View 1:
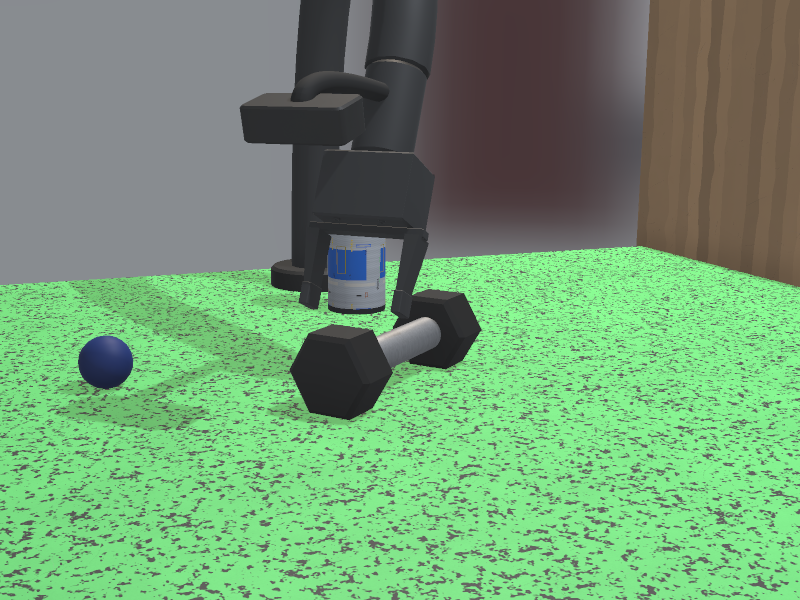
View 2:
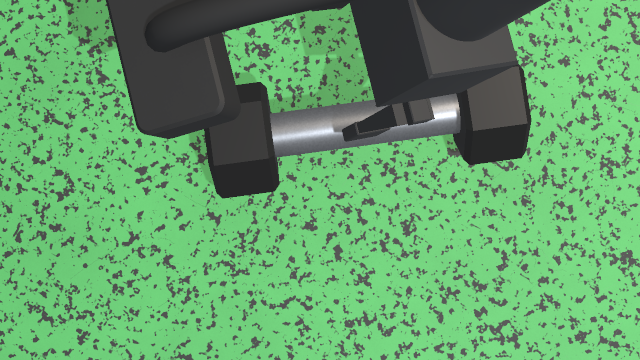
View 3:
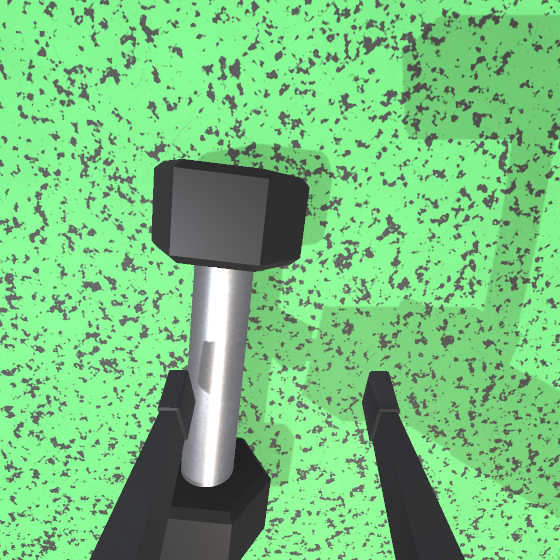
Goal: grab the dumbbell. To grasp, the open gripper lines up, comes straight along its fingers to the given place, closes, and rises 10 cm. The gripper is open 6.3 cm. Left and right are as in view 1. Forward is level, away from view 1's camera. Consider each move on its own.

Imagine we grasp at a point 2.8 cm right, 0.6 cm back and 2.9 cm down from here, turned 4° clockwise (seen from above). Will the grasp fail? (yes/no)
no

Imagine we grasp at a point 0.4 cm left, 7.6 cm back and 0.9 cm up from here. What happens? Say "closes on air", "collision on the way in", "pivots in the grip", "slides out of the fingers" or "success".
closes on air

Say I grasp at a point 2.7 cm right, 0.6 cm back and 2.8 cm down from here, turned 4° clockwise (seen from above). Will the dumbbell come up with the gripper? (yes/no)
yes

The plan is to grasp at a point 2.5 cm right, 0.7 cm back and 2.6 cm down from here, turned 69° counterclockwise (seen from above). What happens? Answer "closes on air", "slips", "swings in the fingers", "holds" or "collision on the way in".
collision on the way in

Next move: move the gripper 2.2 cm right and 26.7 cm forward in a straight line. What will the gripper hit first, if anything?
The dumbbell

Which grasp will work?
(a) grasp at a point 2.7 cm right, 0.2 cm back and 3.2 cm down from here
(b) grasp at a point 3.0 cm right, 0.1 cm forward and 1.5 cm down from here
(a)
